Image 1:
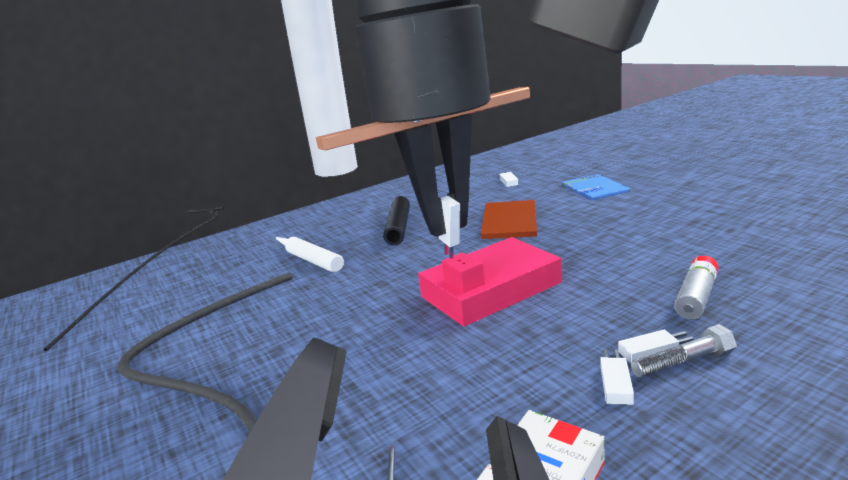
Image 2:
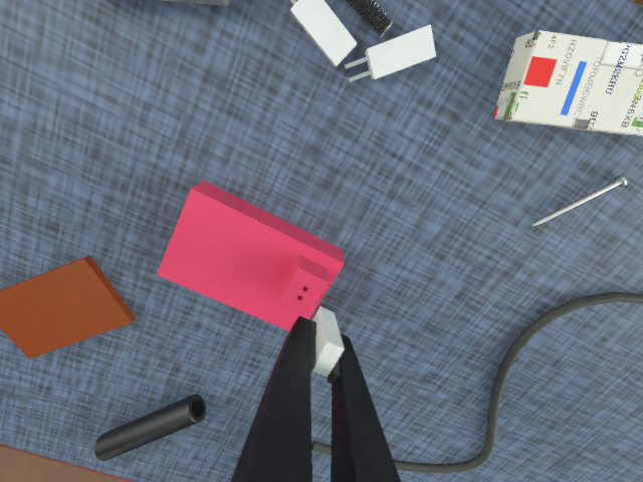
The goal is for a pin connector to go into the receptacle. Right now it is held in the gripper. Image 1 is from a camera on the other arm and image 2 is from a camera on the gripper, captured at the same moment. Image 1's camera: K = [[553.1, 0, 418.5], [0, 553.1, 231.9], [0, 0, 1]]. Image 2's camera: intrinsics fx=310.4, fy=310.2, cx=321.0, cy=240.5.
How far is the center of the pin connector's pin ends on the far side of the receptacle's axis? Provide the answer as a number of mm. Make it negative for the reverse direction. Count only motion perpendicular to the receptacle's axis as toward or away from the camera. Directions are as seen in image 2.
+4.0
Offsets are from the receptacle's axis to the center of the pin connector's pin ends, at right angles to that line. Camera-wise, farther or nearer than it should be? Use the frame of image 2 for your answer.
Farther
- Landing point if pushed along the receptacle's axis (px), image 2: (318, 302)
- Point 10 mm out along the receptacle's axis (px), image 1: (460, 245)
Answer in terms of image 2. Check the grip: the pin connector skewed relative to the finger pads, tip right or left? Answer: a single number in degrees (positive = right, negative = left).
+1
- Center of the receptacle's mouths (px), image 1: (461, 261)
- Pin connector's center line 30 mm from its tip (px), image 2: (325, 350)
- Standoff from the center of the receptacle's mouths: 5.9 mm
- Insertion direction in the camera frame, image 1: [0.13, 0.92, 0.38]
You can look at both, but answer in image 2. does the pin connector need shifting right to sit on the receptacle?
no
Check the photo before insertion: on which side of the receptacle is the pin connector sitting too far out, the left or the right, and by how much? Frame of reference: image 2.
The right, 7.0 mm
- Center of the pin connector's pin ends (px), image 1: (448, 256)
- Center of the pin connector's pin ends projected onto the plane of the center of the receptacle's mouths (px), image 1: (450, 265)
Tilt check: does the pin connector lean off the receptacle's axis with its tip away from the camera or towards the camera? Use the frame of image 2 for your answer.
Away
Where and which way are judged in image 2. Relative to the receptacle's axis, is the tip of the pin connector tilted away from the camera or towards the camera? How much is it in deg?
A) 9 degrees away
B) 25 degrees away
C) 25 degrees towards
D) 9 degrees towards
A
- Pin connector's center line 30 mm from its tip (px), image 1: (449, 209)
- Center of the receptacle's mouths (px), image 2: (302, 294)
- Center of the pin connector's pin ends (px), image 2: (318, 310)
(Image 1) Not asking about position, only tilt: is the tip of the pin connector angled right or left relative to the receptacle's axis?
Left
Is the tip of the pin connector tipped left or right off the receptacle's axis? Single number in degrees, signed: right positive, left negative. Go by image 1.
-6
